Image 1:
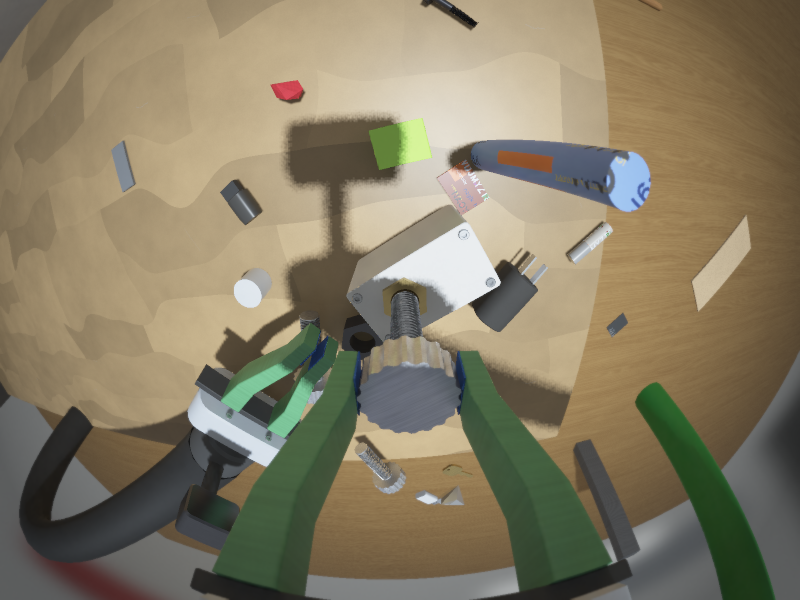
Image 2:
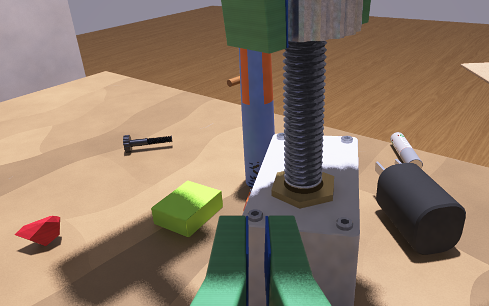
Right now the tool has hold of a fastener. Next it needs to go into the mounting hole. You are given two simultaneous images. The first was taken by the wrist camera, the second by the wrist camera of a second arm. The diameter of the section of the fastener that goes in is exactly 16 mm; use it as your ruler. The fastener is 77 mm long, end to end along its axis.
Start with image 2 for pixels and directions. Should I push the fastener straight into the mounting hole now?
Yes. It's lined up and straight, so slide it straight in.
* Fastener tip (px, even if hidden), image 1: (404, 303)
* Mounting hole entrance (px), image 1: (405, 302)
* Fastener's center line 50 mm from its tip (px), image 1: (407, 357)
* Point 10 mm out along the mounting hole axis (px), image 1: (405, 310)
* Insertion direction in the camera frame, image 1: [0.00, -0.46, 0.89]
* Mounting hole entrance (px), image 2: (303, 182)
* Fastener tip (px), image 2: (303, 179)
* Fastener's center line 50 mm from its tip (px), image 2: (304, 62)
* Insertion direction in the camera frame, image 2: [0.06, 0.89, 0.45]
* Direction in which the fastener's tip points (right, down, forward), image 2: [0.05, 0.89, 0.45]
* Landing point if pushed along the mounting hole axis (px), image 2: (303, 182)
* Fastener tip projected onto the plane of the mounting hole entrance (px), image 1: (404, 301)
